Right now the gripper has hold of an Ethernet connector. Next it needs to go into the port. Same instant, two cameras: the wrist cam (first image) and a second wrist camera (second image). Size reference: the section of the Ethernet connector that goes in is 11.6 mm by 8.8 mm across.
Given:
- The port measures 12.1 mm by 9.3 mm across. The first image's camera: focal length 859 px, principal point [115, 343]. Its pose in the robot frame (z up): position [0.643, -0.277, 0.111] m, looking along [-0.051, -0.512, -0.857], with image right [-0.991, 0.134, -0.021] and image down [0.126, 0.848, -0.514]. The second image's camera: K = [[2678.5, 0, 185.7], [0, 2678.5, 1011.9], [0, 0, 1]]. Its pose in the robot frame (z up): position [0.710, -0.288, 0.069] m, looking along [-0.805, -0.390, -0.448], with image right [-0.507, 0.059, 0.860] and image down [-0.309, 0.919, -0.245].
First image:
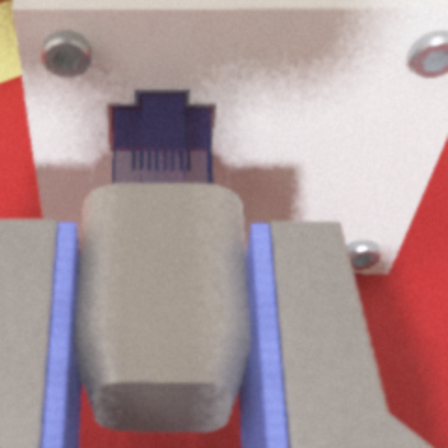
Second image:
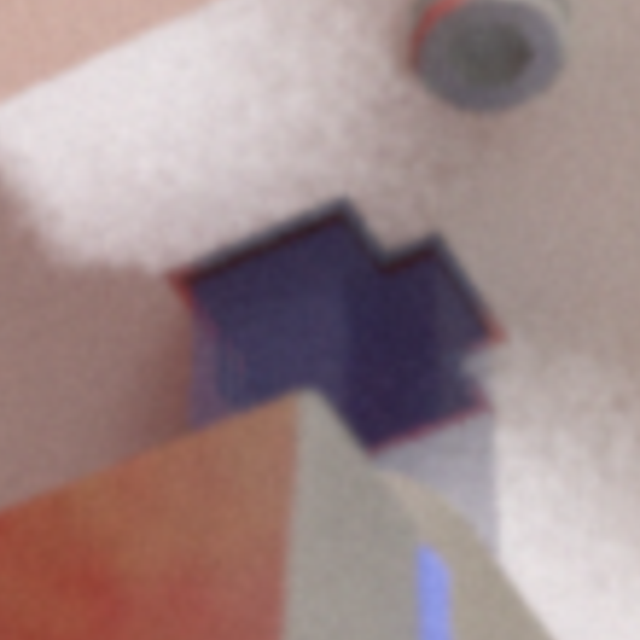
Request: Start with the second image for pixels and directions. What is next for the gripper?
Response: It's lined up and straight, so slide it straight in.

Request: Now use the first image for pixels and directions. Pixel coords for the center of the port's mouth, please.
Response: [161, 127]

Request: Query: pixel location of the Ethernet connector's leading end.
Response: [161, 127]

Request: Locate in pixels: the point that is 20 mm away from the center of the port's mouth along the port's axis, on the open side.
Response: [161, 257]

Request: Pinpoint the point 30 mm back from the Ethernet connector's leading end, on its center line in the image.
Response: [161, 332]

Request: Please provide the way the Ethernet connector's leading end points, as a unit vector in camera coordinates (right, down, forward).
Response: [0.03, -0.86, 0.52]

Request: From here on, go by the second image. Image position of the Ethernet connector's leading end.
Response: [338, 345]

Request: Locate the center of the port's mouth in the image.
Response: [332, 342]

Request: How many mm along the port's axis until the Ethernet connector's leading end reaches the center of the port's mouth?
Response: 0 mm

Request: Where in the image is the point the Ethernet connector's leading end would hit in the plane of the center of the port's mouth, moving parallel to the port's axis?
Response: [338, 342]

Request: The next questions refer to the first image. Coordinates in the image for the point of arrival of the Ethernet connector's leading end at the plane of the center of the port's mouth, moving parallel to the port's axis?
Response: [161, 126]
